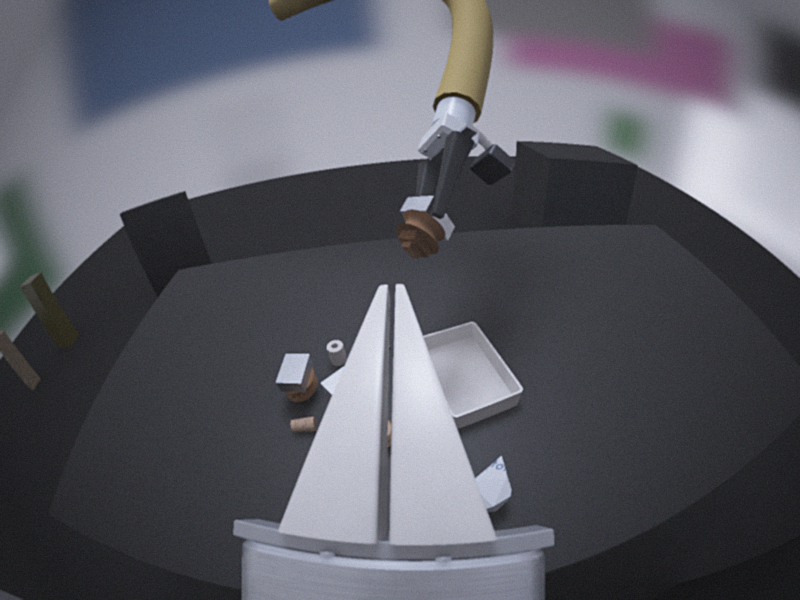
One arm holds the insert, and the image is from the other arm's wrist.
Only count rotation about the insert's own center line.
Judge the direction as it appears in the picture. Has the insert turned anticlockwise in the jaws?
No
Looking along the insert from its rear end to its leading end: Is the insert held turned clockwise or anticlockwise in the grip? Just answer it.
Anticlockwise
